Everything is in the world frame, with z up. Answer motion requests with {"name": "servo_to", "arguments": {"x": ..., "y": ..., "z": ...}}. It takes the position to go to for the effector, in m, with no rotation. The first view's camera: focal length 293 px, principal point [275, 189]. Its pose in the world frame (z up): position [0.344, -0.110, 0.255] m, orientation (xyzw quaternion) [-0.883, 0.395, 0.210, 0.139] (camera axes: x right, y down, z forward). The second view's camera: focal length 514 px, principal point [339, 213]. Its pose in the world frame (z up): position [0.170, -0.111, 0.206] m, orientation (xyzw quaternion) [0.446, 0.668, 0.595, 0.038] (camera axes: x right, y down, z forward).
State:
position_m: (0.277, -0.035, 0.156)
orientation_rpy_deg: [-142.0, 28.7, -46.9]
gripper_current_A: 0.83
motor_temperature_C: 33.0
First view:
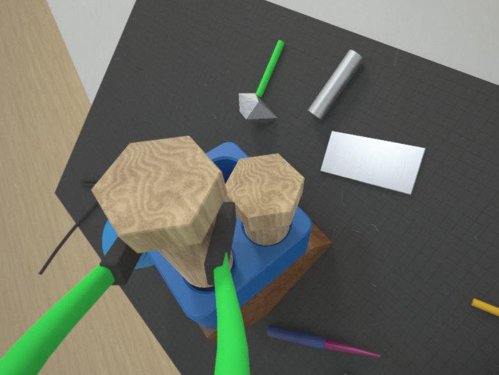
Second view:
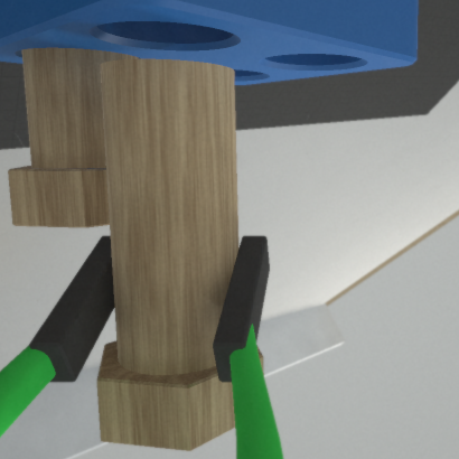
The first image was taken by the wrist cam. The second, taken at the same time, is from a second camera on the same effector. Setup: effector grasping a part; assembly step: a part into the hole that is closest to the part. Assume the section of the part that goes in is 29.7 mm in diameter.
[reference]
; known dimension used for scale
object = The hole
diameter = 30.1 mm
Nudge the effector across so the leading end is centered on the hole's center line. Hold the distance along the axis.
{"name": "servo_to", "arguments": {"x": 0.277, "y": -0.035, "z": 0.156}}
